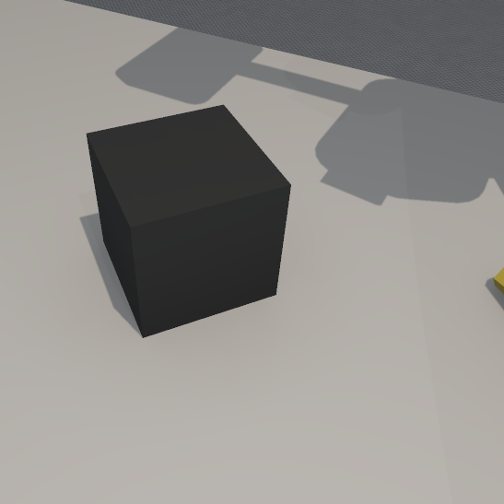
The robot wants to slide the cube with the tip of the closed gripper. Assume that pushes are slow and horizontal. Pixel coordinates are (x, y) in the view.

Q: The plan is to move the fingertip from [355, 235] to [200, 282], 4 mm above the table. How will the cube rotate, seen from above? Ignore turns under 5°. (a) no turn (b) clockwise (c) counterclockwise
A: b
